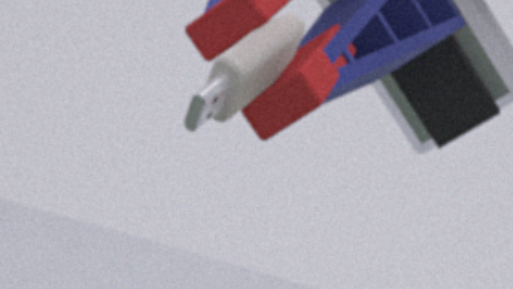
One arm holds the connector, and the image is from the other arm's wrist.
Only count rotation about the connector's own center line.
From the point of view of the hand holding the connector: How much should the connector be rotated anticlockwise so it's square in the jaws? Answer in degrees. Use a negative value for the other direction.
26
